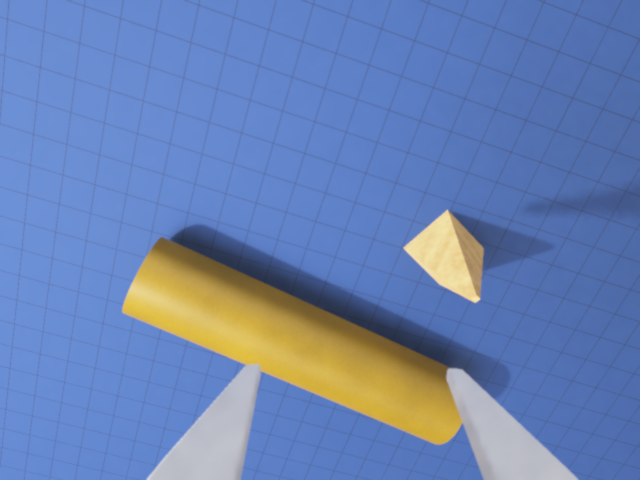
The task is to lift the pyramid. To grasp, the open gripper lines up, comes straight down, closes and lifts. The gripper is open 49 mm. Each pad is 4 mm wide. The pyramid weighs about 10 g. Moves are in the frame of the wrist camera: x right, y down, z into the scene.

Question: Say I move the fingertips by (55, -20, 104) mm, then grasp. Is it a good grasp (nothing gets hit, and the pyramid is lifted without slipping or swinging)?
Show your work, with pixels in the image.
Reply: Open fingertips: (400, 269) and (501, 271)
Their height above the table: 16 mm
Way in: clear.
The fingers overlap it by 34 mm from their tips.
They meet a corner or a slope.
That's too steep for friction to hold.
Answer: No.

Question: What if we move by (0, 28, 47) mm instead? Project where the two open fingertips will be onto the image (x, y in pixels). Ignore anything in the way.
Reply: (276, 412) and (411, 415)

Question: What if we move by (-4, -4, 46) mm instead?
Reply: (266, 324) and (401, 327)
